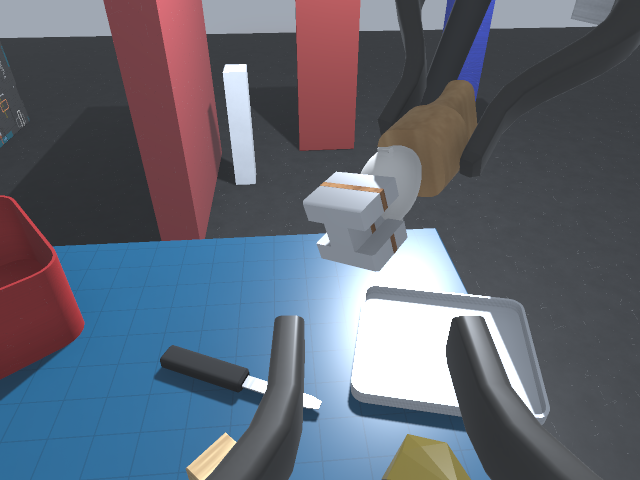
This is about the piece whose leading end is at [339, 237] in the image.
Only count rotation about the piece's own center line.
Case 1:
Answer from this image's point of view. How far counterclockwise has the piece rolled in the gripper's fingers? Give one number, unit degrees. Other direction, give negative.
20
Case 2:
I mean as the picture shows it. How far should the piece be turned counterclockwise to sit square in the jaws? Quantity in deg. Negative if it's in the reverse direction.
-20
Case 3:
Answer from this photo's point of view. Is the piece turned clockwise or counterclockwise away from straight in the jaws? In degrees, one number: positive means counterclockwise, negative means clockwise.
20
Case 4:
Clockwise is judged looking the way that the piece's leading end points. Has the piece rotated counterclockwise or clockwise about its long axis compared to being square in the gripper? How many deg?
clockwise, 20°
